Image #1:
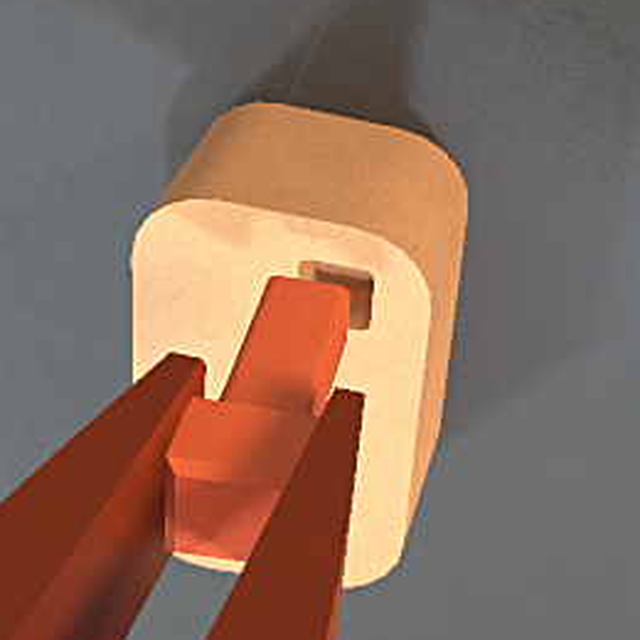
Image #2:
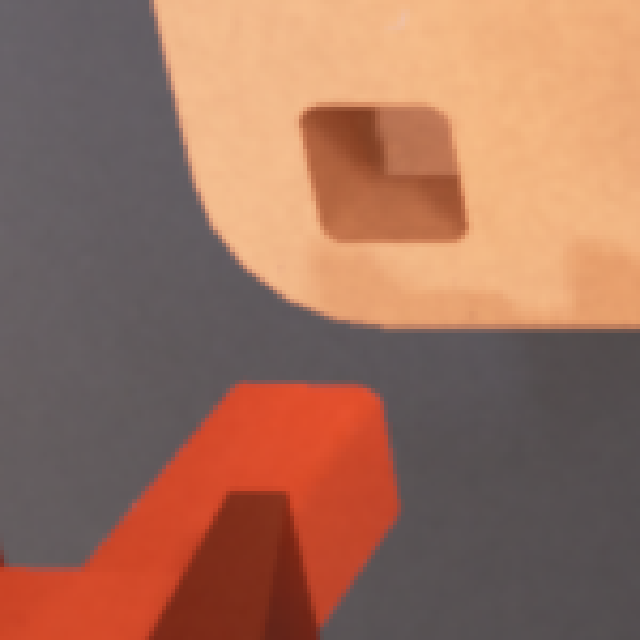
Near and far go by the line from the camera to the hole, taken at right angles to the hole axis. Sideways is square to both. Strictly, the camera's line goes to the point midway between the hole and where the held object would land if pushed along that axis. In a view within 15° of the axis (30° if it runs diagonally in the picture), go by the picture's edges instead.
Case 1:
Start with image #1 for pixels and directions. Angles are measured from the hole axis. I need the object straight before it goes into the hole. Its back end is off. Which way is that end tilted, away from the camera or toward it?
Away from the camera.
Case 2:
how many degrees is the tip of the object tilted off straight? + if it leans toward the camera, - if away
+2°
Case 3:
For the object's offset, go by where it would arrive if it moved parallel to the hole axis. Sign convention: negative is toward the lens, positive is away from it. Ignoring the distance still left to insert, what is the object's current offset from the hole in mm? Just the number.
-7.9
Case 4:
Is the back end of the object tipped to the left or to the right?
right
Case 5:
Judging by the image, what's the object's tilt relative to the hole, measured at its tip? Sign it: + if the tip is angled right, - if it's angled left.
-3°
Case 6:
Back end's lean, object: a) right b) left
a
